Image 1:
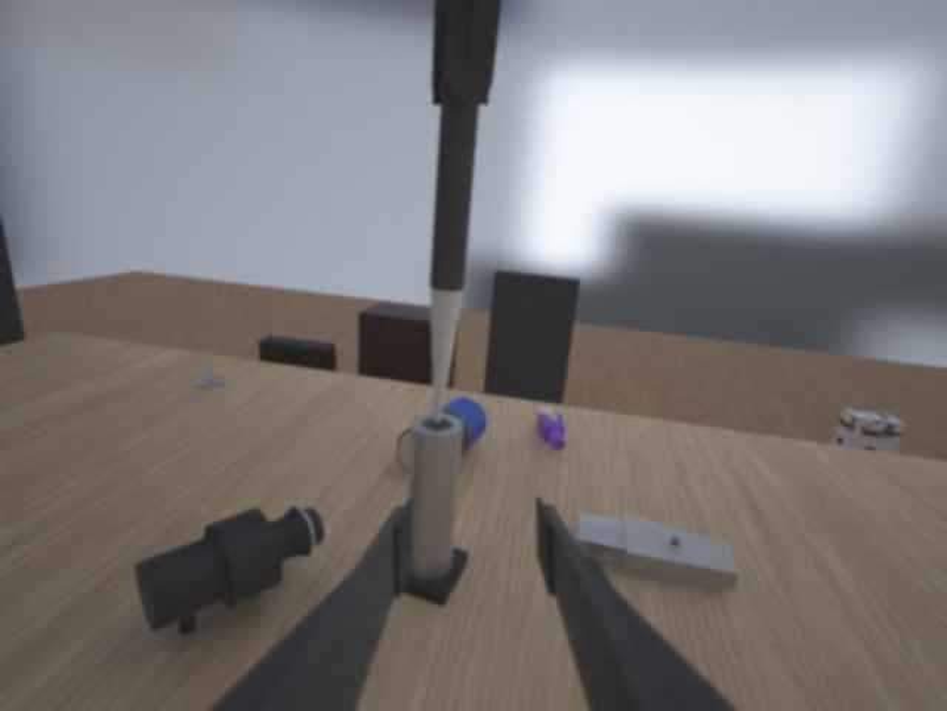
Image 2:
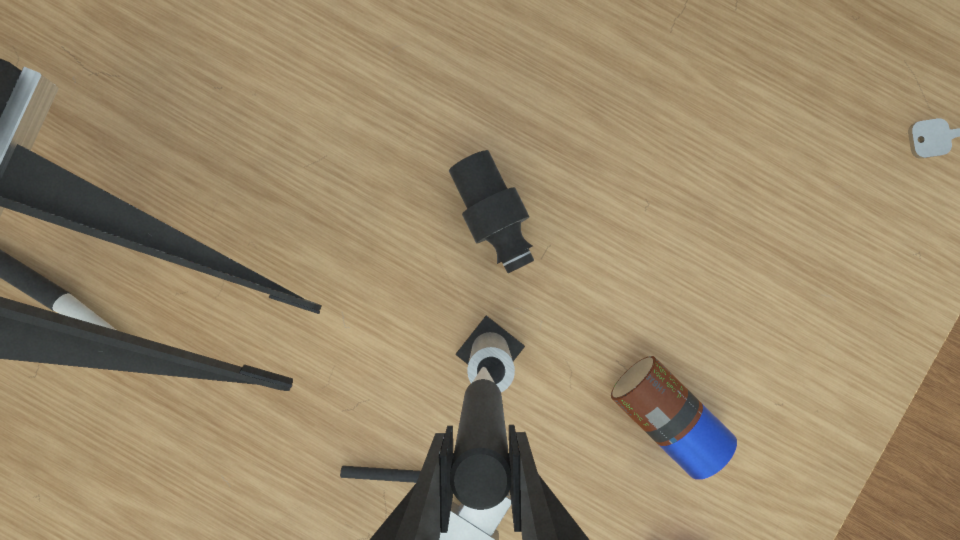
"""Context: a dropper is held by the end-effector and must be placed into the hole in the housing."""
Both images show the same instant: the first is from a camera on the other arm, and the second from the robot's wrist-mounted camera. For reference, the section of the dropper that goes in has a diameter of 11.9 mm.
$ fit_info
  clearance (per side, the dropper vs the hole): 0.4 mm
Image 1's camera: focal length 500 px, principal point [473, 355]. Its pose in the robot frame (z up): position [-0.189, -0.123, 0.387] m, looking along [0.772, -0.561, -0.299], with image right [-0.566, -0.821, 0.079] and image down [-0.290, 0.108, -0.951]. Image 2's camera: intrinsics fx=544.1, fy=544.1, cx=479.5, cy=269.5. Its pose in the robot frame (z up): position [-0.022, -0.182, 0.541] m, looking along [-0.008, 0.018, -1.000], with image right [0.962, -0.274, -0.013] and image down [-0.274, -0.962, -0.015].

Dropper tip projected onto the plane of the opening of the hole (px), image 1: [436, 427]
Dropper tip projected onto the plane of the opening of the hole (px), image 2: [483, 368]

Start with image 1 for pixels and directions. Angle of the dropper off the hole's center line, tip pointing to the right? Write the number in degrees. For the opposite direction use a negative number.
0

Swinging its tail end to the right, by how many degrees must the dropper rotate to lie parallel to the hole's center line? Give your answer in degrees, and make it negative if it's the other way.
0
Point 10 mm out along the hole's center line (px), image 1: [438, 401]
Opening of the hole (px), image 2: [491, 370]
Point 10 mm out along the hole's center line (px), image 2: [491, 374]
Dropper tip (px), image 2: [483, 369]
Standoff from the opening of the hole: 2.9 mm
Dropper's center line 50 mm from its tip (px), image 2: [483, 395]

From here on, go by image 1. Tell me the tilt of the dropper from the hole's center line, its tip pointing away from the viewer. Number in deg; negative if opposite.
0

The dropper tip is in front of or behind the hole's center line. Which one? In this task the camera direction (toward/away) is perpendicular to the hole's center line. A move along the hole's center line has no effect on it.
In front

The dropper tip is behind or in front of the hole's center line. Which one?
In front
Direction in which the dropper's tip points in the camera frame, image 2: [0.01, 0.01, 1.00]
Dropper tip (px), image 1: [437, 420]
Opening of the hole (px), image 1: [436, 423]
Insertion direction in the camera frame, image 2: [0.01, 0.02, 1.00]
